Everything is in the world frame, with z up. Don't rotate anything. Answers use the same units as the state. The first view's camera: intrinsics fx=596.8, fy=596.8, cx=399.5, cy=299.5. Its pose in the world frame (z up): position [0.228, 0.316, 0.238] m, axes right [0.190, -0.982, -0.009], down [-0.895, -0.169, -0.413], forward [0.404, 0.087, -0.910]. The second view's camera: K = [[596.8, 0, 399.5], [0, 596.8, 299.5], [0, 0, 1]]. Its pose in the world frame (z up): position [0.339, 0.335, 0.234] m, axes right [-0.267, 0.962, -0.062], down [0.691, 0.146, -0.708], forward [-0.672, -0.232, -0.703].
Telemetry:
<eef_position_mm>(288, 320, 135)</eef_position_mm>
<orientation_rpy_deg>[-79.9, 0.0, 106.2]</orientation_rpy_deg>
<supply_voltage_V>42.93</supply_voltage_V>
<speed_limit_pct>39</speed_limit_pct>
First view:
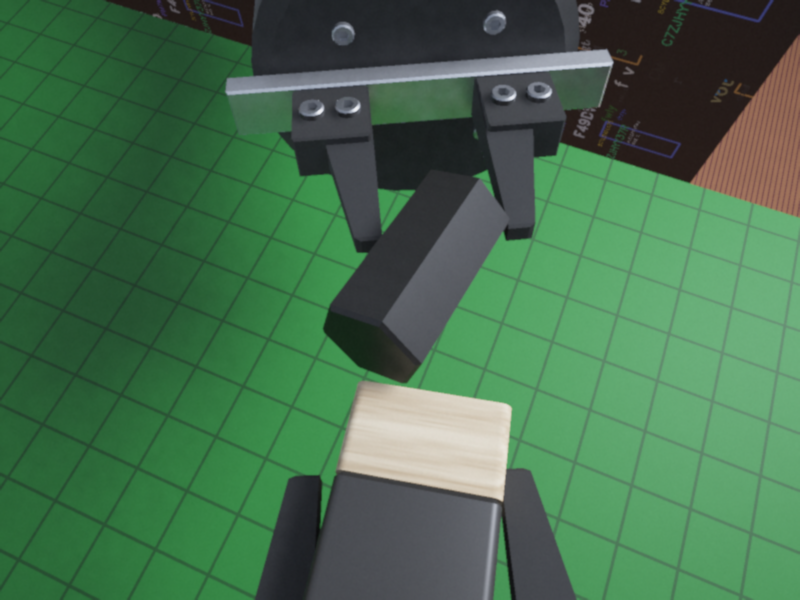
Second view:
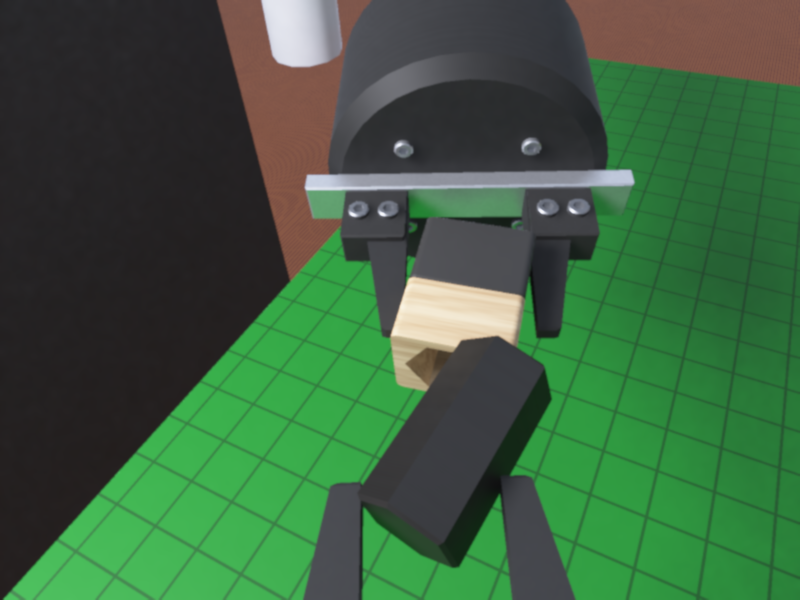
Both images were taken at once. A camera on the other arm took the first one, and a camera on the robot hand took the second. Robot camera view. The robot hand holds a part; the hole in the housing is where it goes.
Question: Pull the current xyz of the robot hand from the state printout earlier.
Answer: (288, 320, 135)
